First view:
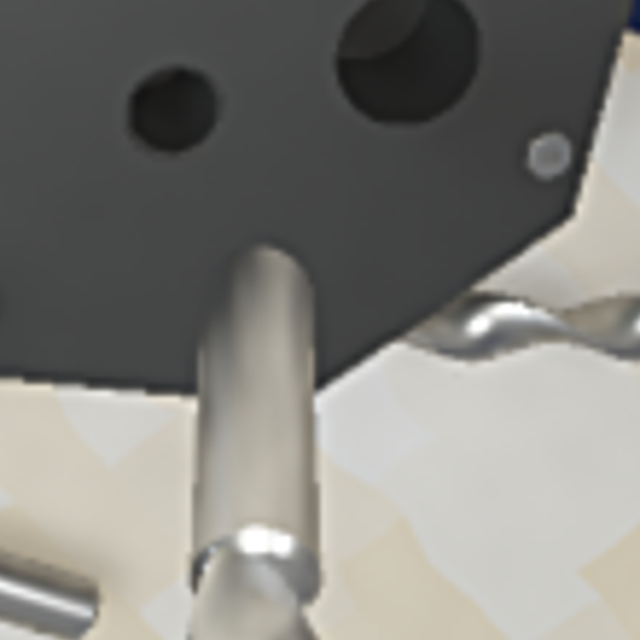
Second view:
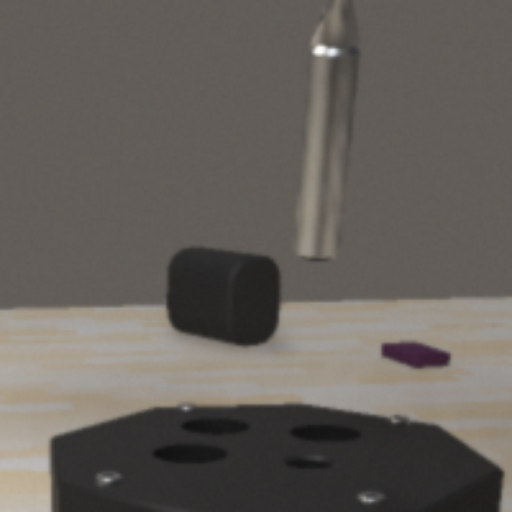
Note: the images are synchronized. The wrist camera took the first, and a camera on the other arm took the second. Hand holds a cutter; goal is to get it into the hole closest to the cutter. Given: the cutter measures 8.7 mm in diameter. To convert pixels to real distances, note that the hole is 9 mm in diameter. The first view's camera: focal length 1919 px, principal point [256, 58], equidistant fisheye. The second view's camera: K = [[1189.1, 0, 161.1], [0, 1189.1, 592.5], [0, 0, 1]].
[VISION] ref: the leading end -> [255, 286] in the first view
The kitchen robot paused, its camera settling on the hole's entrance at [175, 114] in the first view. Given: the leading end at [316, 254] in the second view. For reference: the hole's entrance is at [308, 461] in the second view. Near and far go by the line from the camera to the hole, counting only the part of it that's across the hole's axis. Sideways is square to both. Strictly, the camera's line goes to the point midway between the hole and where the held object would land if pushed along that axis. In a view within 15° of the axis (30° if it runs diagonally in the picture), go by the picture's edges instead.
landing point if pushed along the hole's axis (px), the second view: [306, 461]
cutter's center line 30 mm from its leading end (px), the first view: [255, 530]
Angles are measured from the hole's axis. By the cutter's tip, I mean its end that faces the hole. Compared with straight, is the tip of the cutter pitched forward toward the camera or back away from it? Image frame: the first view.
The tip is pitched forward toward the camera.
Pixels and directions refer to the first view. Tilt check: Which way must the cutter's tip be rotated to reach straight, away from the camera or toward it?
The tip must be rotated 2° away from the camera.
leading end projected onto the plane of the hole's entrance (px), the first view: [179, 107]
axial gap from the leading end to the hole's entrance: 39.4 mm
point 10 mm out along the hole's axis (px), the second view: [311, 411]
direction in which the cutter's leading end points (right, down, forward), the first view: [0.00, -0.45, 0.89]
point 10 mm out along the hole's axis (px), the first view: [192, 153]
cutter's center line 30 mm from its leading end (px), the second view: [331, 82]
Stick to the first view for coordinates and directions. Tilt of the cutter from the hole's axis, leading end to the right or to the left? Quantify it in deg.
right, 13°
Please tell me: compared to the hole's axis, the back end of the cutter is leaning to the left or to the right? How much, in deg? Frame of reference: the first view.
left, 13°
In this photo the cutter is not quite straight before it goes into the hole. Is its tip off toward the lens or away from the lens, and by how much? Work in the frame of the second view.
Away from the lens, 12°
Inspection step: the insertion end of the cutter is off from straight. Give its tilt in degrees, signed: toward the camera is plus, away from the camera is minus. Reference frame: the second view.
-12°
